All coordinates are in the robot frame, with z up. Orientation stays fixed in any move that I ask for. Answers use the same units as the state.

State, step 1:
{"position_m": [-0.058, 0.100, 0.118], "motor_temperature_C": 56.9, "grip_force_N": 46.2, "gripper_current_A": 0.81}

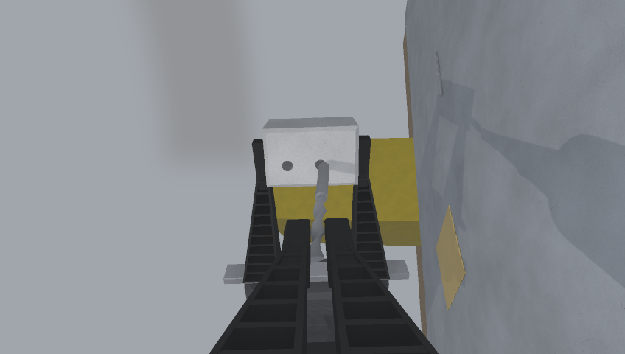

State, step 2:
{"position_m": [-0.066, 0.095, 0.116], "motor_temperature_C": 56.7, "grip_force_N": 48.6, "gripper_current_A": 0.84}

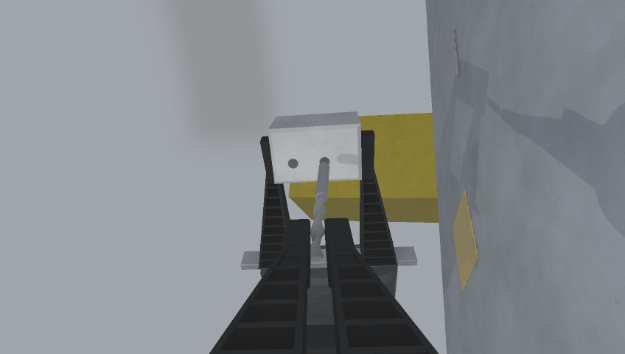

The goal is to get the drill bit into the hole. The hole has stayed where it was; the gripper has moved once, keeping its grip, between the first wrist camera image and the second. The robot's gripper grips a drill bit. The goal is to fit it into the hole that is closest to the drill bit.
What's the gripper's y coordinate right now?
0.095

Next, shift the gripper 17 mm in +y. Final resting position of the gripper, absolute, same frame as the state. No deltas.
[-0.066, 0.112, 0.116]
